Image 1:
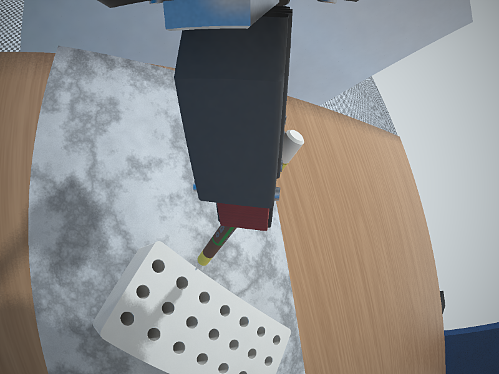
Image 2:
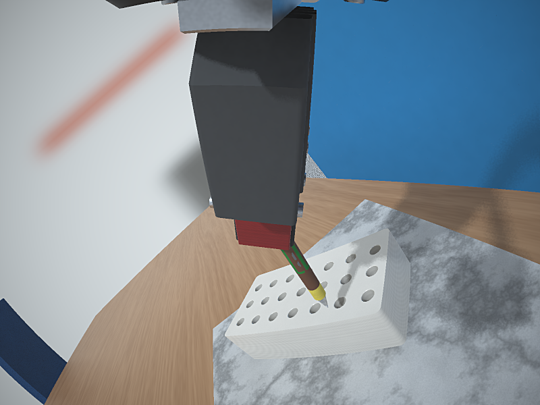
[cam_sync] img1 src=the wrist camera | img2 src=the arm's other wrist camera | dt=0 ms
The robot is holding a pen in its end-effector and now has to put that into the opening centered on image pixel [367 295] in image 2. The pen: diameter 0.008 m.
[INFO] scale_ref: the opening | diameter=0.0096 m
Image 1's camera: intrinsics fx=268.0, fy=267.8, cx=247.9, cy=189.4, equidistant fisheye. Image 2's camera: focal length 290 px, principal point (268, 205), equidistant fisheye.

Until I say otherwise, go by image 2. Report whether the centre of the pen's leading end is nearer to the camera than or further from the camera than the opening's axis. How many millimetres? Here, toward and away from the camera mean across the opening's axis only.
5.7 mm further
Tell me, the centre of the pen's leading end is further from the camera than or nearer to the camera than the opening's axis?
further
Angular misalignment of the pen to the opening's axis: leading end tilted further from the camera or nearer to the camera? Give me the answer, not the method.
further
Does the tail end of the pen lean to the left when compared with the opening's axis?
no
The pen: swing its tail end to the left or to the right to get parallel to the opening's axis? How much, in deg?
7 degrees left
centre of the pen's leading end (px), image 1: (195, 269)
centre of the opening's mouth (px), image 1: (158, 266)
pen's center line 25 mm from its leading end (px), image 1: (206, 255)
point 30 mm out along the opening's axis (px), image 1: (175, 263)
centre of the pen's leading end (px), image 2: (327, 307)
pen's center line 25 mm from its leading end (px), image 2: (315, 288)
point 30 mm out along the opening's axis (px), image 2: (343, 265)
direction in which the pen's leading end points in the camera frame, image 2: [0.44, 0.70, 0.56]
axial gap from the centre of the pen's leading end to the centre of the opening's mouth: 9.9 mm
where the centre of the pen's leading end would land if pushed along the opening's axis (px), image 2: (335, 315)
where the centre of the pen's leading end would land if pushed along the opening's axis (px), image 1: (189, 270)
